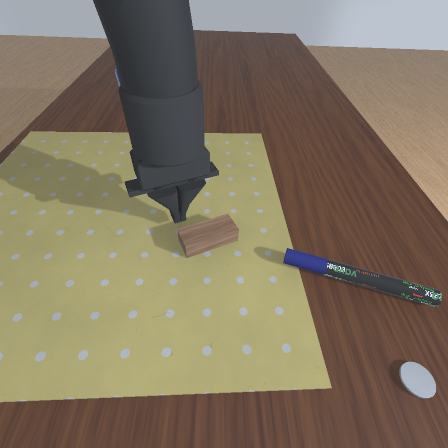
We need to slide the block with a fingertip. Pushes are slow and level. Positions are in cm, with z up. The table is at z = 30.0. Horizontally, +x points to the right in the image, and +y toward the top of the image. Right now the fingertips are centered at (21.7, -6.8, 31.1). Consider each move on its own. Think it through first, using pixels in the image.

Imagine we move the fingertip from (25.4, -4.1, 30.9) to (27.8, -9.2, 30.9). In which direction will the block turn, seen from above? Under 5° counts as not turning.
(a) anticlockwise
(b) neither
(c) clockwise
Center of mass: (208, 235)
Path: (211, 202) to (232, 235)
Looking along the push, its line passes 2.4 cm left of the center of mass.
Pushing on the left turns it clockwise.
Answer: c

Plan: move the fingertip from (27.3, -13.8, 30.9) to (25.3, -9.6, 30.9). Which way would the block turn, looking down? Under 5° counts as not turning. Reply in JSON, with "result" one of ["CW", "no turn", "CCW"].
Center of mass: (208, 235)
Path: (228, 271) to (209, 237)
The line of the push goes through the center of mass.
That leaves almost no lever to turn it.
Answer: {"result": "no turn"}

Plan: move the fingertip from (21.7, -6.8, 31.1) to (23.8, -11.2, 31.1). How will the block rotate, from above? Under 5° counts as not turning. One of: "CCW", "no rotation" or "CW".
Center of mass: (208, 235)
Path: (178, 217) to (193, 248)
Looking along the push, its line passes 2.1 cm right of the center of mass.
Pushing on the right turns it counterclockwise.
Answer: CCW

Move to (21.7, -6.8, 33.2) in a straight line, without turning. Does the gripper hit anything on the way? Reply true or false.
Path of the gripper's tip: (178, 217) to (176, 203)
Height above the table: 1.1 cm to 3.2 cm
Nothing is in the way.
Answer: false

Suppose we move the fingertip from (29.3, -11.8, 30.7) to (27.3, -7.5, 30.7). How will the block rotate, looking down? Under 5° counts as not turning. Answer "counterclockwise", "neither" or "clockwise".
Center of mass: (208, 235)
Path: (247, 255) to (227, 224)
Looking along the push, its line passes 2.6 cm right of the center of mass.
Pushing on the right turns it counterclockwise.
Answer: counterclockwise
